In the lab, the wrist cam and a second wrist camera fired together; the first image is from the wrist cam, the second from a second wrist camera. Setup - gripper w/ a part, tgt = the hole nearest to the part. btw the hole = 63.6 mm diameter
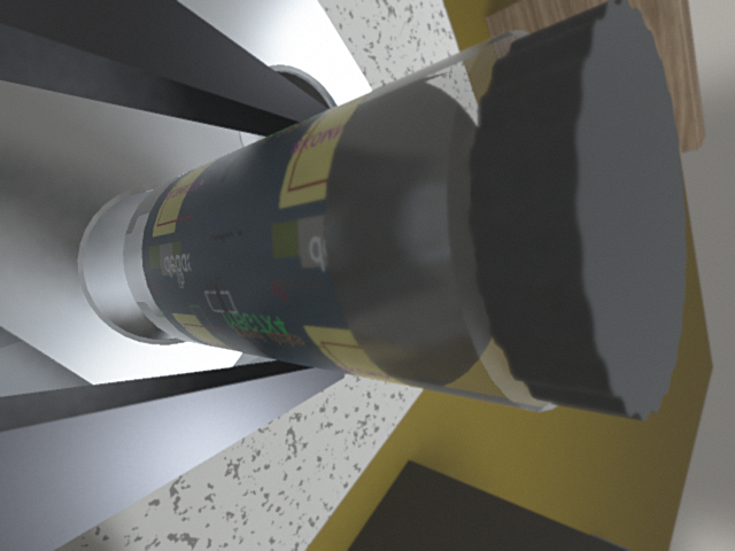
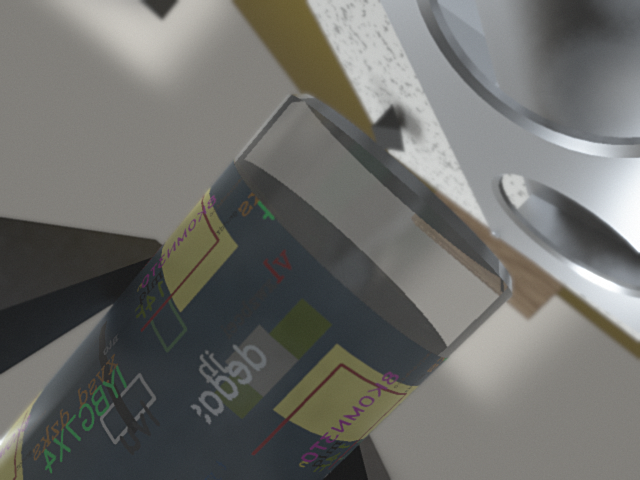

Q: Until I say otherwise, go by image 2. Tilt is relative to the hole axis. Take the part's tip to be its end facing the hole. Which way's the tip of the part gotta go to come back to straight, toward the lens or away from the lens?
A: Away

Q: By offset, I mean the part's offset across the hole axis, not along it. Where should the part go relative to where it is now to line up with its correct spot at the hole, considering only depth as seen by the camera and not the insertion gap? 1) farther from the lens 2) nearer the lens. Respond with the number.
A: 2

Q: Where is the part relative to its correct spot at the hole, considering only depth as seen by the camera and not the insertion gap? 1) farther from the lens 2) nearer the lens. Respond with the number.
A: 1

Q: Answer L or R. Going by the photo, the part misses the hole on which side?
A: R
